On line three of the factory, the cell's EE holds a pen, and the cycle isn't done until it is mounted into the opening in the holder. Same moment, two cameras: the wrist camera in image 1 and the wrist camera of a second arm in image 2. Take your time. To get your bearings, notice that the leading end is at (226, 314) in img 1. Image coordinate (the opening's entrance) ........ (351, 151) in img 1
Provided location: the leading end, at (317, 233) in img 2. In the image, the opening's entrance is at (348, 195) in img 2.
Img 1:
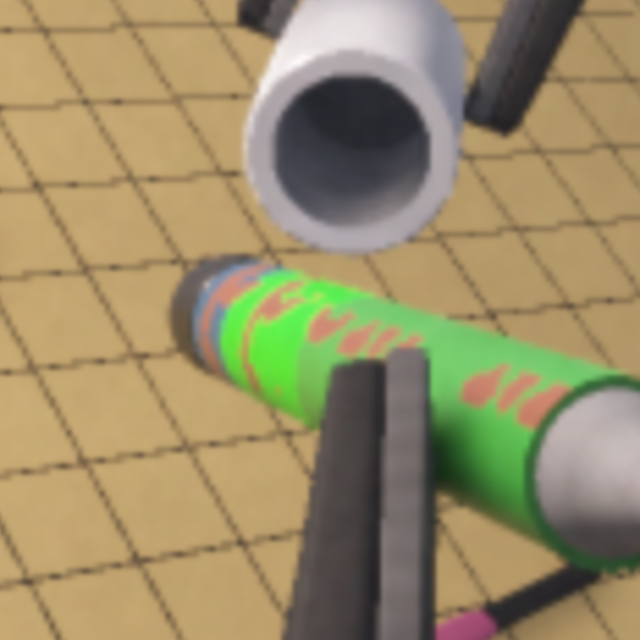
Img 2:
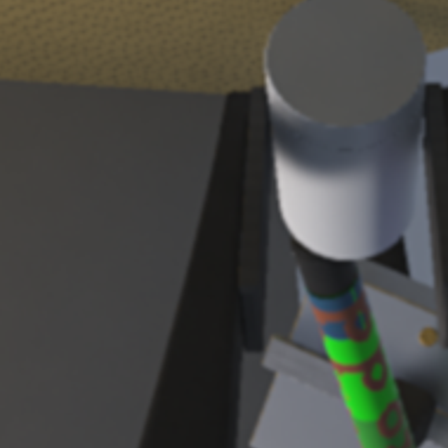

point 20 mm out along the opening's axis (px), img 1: (337, 211)
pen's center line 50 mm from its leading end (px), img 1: (396, 384)
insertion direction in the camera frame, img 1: [-0.01, -0.14, 0.99]
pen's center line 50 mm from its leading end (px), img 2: (380, 422)
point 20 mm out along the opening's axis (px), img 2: (349, 257)
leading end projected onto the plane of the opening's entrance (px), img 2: (311, 142)
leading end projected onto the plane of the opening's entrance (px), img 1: (260, 214)
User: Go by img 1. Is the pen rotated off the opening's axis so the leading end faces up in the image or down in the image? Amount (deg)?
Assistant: down, 11°
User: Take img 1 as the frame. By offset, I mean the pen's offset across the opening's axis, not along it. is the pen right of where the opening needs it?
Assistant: no
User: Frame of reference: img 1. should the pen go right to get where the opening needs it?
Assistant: yes
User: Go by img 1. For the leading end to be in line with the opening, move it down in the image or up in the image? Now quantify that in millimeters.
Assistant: up, 5.6 mm
